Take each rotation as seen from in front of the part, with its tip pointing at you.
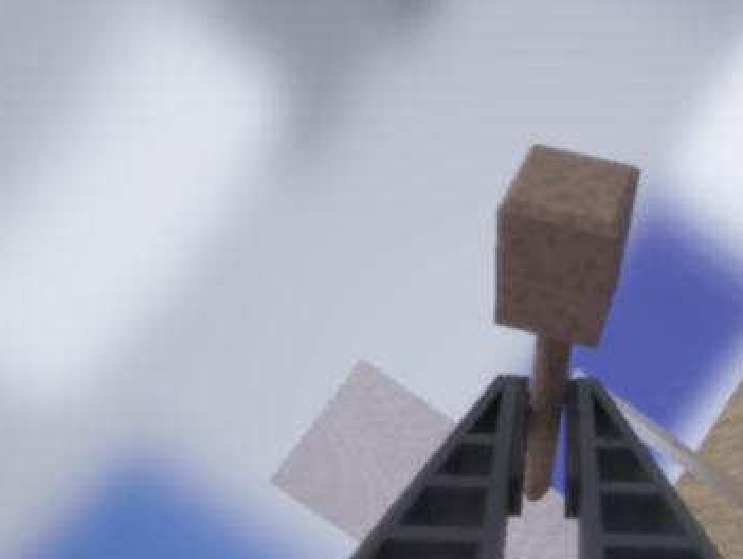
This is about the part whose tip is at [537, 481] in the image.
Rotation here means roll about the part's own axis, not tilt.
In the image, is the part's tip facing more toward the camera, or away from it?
away

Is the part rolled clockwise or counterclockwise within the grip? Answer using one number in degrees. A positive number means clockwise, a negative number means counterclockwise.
-14
